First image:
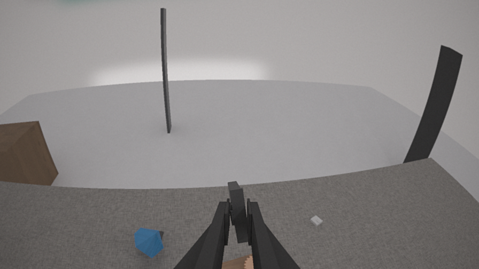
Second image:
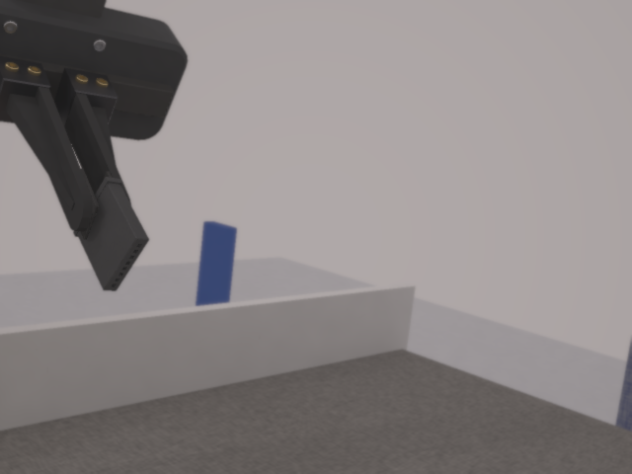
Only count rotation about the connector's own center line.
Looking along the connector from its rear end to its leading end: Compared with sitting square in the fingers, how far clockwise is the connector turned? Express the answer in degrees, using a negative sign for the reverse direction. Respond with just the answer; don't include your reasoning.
-8
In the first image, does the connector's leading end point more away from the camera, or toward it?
away
